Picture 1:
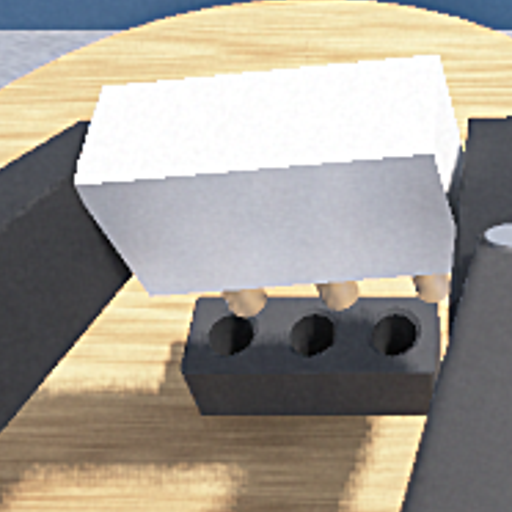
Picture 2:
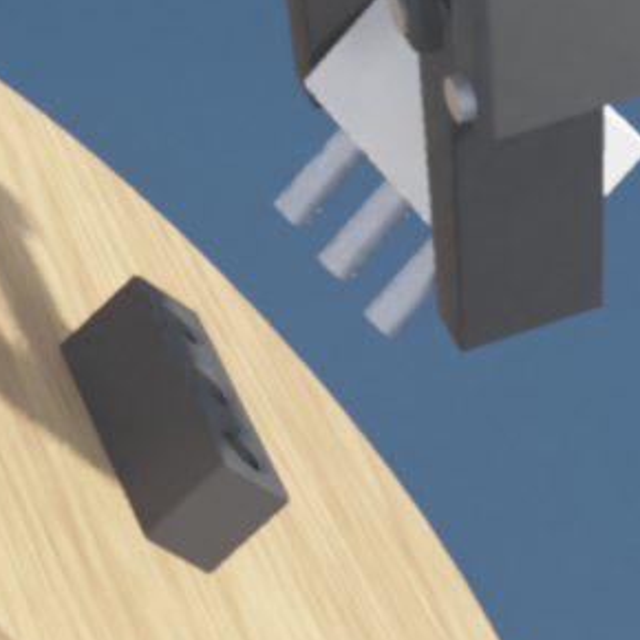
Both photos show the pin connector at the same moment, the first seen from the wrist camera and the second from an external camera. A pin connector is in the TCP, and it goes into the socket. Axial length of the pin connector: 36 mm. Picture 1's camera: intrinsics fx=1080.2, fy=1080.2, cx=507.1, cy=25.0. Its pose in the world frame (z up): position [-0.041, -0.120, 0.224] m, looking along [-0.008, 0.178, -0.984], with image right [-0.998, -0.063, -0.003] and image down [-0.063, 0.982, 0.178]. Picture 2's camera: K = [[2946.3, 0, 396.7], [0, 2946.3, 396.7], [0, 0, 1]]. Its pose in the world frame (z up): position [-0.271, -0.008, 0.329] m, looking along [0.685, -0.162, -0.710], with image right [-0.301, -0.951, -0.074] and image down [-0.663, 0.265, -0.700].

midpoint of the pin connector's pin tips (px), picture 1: [340, 293]
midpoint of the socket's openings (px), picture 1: [311, 332]
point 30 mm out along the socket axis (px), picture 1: [280, 213]
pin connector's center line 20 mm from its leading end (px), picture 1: [298, 202]
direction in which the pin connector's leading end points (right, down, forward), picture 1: [0.13, 0.69, 0.71]
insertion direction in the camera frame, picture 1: [0.00, 0.70, 0.71]
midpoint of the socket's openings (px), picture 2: [212, 383]
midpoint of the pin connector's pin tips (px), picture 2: [333, 269]
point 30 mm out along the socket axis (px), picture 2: [388, 219]
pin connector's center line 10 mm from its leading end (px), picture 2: [389, 205]
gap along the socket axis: 23.4 mm
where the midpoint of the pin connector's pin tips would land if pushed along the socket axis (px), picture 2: [193, 400]
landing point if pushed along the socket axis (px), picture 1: [359, 380]
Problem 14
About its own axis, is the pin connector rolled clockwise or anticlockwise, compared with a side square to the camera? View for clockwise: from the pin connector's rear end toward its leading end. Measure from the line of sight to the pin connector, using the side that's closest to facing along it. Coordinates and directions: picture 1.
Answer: clockwise
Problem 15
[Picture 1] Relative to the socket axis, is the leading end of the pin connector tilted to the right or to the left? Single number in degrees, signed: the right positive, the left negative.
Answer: 7
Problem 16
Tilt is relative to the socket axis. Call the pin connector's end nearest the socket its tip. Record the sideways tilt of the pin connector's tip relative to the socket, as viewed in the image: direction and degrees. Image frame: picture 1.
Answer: Right, 7°
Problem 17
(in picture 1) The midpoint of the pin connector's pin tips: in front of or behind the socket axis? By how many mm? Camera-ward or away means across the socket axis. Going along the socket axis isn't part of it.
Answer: 9.5 mm in front
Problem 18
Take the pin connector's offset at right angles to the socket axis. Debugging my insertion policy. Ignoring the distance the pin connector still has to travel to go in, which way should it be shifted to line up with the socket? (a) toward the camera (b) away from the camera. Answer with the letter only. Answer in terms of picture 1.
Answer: b
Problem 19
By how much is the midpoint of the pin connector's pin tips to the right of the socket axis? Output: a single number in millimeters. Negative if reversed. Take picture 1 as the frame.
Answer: 4.9
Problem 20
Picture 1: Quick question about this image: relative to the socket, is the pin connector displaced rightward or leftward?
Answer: It's displaced rightward.
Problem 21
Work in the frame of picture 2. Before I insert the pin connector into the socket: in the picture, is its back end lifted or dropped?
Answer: Lifted
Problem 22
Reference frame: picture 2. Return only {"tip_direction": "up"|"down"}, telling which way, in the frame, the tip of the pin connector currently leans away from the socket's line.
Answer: {"tip_direction": "down"}
